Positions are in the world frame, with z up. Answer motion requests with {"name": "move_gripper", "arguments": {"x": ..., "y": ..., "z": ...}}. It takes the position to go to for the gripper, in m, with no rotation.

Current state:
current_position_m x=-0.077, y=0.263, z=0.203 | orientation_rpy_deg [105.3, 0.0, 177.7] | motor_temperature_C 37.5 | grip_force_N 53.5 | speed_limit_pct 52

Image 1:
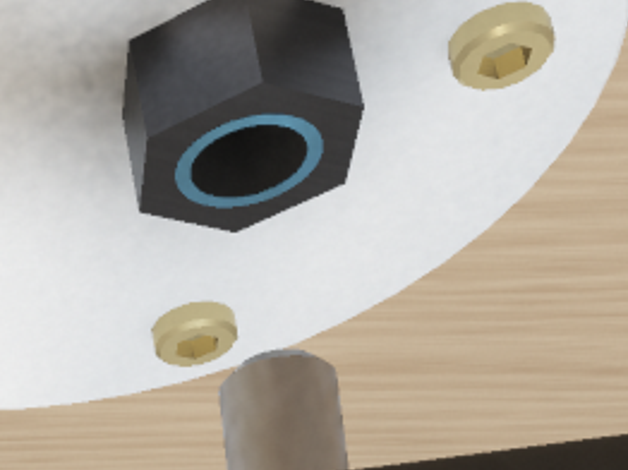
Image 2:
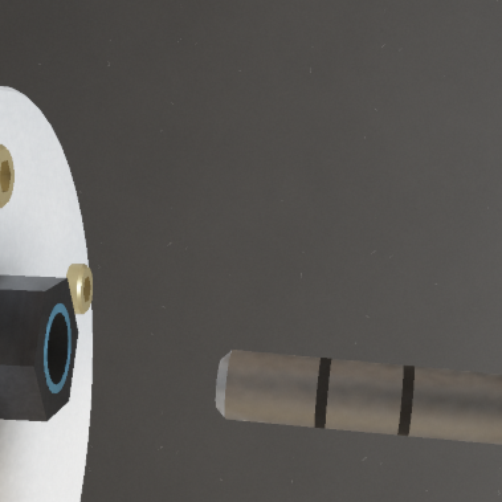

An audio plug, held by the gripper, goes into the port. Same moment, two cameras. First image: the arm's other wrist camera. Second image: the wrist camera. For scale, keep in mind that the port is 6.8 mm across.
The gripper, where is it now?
x=-0.077, y=0.263, z=0.203

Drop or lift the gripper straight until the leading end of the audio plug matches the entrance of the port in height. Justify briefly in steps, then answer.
Now at x=-0.077, y=0.263, z=0.203
Move by x=0.000, y=0.000, z=-0.016
x: -0.077 + 0.000 = -0.077
y: 0.263 + 0.000 = 0.263
z: 0.203 - 0.016 = 0.187
Final answer: {"name": "move_gripper", "arguments": {"x": -0.077, "y": 0.263, "z": 0.187}}
